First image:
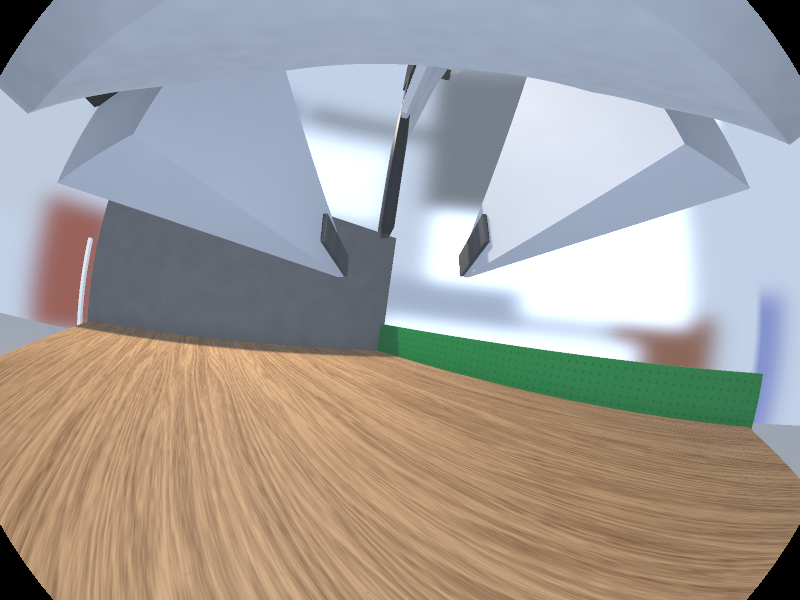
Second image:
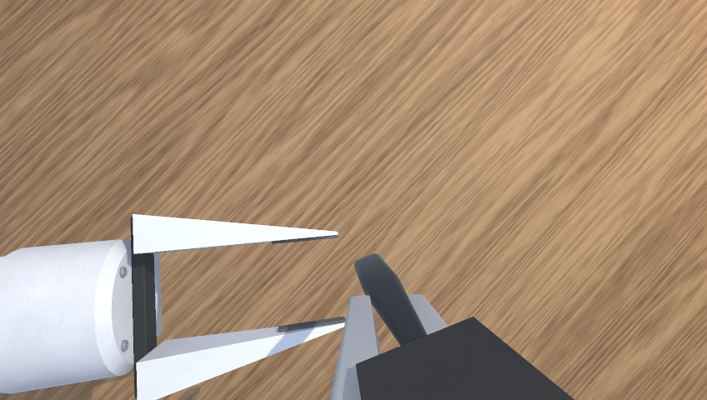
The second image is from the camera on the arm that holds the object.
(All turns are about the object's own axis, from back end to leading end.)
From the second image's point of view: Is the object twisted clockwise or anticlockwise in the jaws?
Anticlockwise

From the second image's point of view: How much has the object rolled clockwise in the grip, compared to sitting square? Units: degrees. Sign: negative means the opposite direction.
-19

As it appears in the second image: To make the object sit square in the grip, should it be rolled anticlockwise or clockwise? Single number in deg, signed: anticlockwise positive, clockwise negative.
-19

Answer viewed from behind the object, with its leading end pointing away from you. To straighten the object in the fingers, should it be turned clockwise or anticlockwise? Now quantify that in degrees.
Clockwise, 19°
